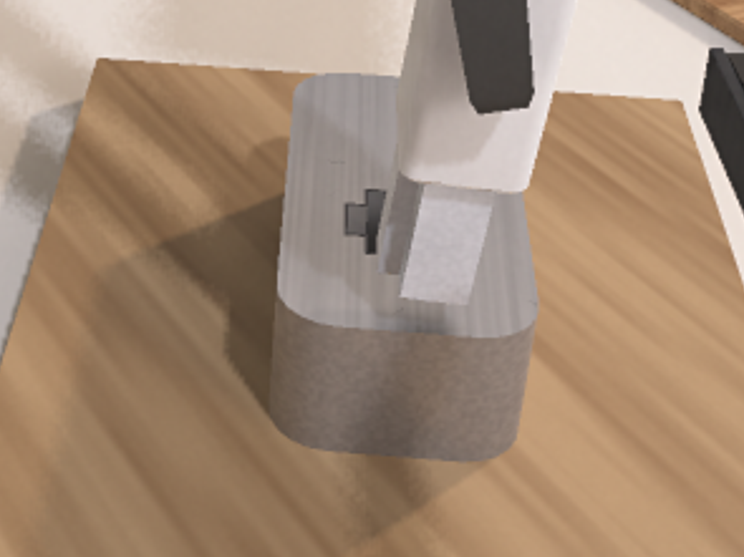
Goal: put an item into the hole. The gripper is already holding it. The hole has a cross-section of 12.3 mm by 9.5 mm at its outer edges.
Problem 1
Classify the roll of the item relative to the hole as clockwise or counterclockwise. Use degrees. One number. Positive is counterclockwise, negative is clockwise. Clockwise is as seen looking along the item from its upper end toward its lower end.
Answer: 1
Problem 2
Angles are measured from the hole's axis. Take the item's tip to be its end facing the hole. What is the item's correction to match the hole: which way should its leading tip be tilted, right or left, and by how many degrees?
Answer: Right, 5 degrees
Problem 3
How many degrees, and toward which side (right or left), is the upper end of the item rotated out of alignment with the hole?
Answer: 5° to the right
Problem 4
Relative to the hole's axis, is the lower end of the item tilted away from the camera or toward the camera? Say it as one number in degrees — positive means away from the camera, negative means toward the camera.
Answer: 5
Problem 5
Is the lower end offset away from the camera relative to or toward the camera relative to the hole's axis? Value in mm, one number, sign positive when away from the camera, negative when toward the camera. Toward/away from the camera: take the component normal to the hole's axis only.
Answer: -14.6
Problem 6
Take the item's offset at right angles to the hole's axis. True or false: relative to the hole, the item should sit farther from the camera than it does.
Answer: True
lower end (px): (431, 264)
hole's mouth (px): (401, 223)
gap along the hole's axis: 4.9 mm
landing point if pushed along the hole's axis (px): (426, 304)
